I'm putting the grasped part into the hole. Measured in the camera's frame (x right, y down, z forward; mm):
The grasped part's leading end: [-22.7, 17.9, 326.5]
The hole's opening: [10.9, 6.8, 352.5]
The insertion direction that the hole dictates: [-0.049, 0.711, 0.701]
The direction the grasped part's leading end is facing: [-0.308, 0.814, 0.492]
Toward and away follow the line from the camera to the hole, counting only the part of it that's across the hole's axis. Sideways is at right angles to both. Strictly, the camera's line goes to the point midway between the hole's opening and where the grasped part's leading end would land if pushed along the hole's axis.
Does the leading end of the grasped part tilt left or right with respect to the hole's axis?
left

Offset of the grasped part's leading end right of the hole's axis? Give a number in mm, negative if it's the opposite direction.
-33.3

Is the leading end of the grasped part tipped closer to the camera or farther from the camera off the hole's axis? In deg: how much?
closer, 14°

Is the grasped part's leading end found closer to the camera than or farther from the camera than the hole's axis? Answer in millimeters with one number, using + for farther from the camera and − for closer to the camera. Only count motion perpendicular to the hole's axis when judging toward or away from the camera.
-27.3
